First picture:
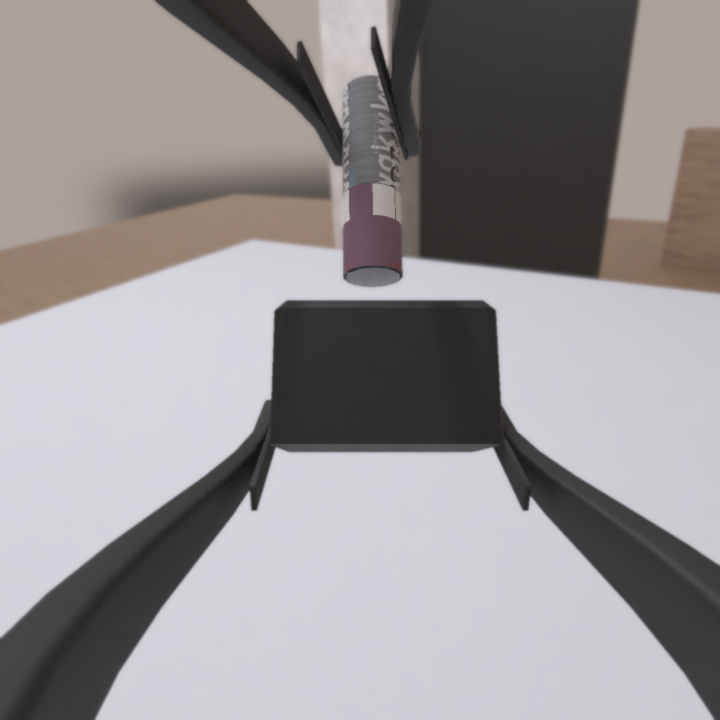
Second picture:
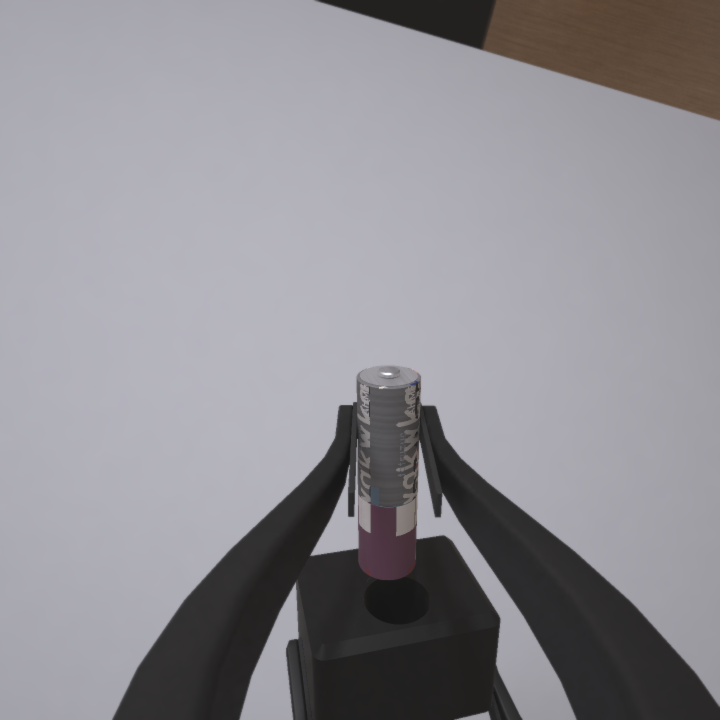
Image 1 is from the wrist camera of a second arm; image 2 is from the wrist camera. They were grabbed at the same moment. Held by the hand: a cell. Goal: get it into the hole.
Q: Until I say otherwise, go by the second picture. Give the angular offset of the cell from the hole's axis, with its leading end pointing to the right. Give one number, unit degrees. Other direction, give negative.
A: 0
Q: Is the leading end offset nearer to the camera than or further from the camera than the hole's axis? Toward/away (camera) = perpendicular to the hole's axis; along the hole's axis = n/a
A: Further
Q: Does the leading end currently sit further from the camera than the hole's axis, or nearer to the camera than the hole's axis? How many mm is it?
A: Further, 2.0 mm
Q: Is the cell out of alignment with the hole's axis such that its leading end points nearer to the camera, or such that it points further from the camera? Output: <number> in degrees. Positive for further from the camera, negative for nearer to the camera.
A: 0
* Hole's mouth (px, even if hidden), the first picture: (381, 313)
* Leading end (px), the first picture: (372, 278)
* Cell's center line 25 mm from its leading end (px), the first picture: (371, 182)
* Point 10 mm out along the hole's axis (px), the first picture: (381, 272)
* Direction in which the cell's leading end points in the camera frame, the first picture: [0.01, 0.98, -0.21]
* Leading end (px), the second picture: (387, 561)
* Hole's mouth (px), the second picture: (396, 598)
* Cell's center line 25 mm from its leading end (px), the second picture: (387, 474)
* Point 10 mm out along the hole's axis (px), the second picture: (397, 566)
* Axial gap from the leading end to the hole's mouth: 9.6 mm
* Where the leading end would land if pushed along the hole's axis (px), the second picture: (386, 592)
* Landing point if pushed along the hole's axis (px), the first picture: (373, 316)
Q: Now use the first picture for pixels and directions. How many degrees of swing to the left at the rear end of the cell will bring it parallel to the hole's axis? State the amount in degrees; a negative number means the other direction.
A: 0
